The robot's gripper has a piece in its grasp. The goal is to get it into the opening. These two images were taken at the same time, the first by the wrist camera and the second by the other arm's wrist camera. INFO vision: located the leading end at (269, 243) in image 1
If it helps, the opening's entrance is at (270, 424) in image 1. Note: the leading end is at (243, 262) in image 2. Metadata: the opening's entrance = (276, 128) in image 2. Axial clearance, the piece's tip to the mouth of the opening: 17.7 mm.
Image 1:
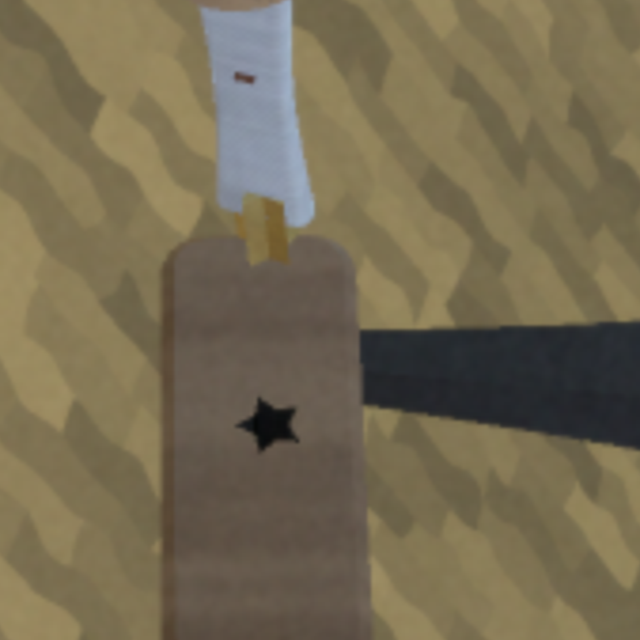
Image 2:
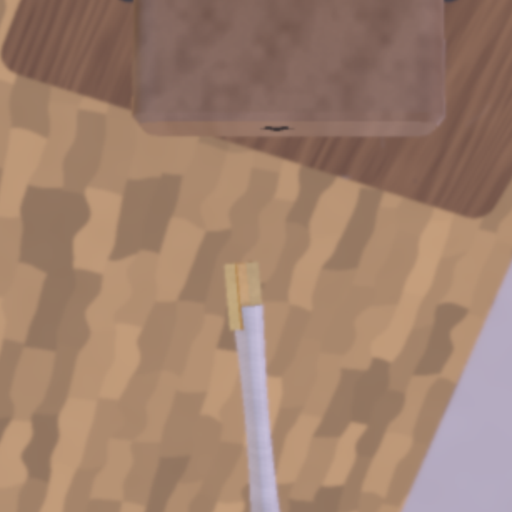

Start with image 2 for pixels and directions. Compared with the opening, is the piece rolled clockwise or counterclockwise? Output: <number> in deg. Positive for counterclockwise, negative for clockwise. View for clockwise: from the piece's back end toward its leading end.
-19
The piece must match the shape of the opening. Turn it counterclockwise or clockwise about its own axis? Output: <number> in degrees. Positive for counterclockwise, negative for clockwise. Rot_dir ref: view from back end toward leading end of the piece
19
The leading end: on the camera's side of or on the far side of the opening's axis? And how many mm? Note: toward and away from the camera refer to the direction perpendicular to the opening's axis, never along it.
0 mm
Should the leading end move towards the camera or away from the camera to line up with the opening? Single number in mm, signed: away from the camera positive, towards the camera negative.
0
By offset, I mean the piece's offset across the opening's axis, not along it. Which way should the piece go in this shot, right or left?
It should go right.
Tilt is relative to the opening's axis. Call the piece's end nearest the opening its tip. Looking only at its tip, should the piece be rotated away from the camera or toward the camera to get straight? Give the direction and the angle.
Away from the camera, 3°
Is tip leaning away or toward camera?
toward
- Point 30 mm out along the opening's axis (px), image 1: (273, 189)
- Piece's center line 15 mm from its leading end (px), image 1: (257, 130)
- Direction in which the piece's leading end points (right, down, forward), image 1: [0.06, 0.45, 0.89]
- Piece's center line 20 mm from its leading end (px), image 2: (256, 416)
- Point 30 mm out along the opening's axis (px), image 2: (276, 358)
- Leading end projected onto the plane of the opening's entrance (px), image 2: (243, 128)
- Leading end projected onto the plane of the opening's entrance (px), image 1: (268, 377)
